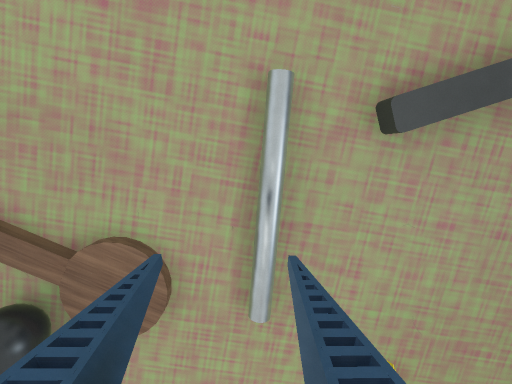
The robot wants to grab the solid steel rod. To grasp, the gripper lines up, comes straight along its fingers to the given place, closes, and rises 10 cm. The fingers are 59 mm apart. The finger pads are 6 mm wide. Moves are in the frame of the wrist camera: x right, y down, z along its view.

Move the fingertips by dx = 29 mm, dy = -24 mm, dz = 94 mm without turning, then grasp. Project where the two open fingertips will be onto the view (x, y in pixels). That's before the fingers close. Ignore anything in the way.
(238, 200) and (308, 201)

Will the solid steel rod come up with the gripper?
Yes.

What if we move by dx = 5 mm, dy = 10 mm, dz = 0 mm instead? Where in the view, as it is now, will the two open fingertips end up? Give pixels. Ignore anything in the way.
(172, 280) and (298, 281)

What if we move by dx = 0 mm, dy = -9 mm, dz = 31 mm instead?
(181, 230) and (281, 231)

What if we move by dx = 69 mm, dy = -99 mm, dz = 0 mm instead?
(309, 48) and (432, 52)

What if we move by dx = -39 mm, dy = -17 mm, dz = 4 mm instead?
(85, 222) and (207, 223)

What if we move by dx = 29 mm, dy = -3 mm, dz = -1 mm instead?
(223, 253) and (348, 254)

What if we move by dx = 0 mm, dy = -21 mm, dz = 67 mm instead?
(196, 206) and (276, 207)

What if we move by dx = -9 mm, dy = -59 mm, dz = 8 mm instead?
(149, 136) and (267, 139)
